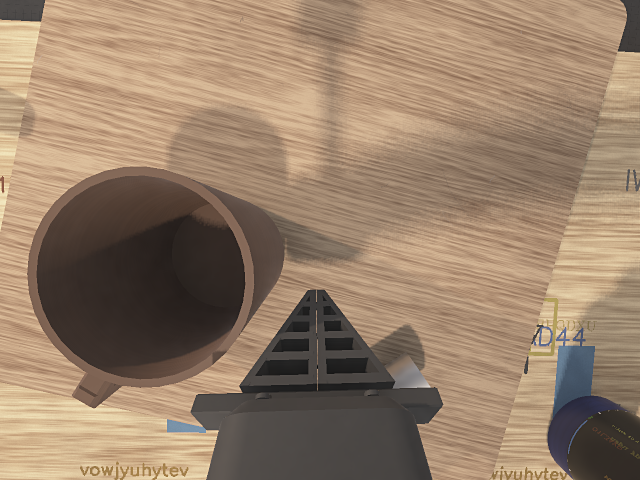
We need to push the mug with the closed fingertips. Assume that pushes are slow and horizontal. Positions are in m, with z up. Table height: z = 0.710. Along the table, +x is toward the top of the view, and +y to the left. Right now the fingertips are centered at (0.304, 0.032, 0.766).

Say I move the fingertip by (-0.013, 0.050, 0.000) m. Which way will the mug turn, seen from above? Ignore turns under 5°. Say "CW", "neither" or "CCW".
CW
